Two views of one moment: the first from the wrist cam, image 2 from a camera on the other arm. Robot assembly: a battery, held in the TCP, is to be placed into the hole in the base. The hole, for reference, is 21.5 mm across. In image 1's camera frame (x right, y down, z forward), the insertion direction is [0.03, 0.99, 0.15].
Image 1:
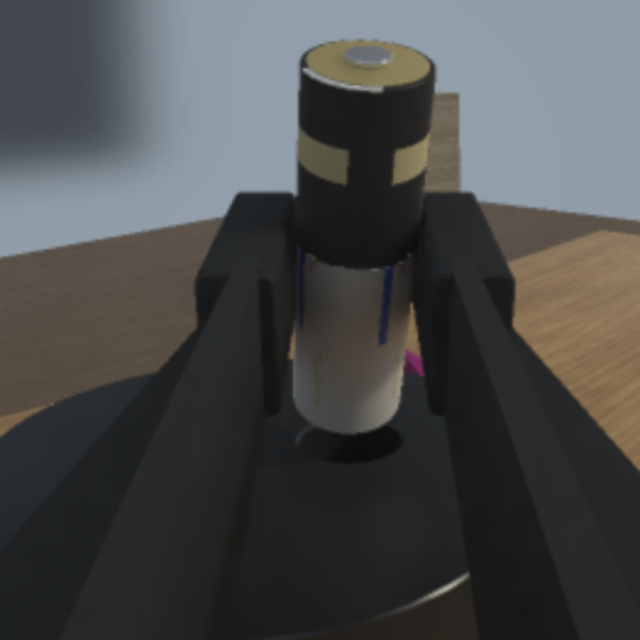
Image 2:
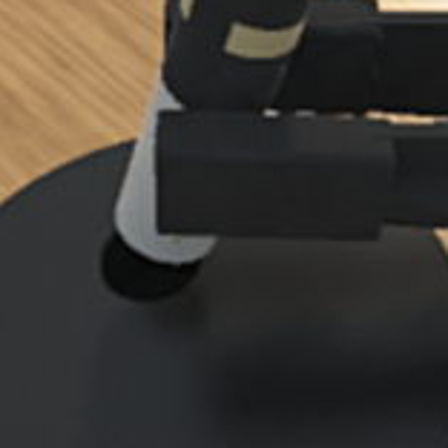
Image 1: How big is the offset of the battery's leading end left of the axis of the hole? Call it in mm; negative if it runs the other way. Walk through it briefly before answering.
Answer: Leading end at [346, 396], hole at [350, 438]
Gap along the axis ≈ 11.9 mm
Pushed straight in, it lands at [348, 449]
Its miss has a component of 2.5 px left
Scale that way ≈ 4.87 px/mm
Offset = 2.5 / 4.87 = 0.5 mm
So: 0.5
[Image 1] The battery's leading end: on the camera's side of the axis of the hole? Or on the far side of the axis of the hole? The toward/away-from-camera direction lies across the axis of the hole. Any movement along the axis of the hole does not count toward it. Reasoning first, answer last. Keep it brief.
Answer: Image 1: leading end at [346, 396], hole at [350, 438]
Image 2: leading end at [166, 223], hole at [150, 258]
Let g be the gap along the axis, d the offset away from image 1's camera, and s the offset to the right in image 1
s ≈ -0.5 mm
In image 1 it looks 8.4 mm out along the axis: 0.9 g + 0.44 d = 8.4
In image 2 it looks 4.9 mm across the axis (right is positive): -0.98 d + 0.22 s = 4.9
Solving: g = 11.8 mm, d = -5.1 mm
So: Camera's side
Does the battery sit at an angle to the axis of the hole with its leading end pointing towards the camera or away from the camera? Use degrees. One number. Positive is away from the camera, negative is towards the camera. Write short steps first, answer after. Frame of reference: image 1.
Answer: If it were straight, the battery would be seen about 67° from end-on
It's seen about 46° from end-on
Its top leans 67 - 46 = 21° towards the camera, so its leading end points away from the camera
So: 21
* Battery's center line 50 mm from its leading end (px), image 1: [360, 175]
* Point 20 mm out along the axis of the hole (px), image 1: [347, 349]
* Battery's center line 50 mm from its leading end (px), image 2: [234, 35]
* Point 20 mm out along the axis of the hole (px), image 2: [135, 198]
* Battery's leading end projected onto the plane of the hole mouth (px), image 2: [174, 258]
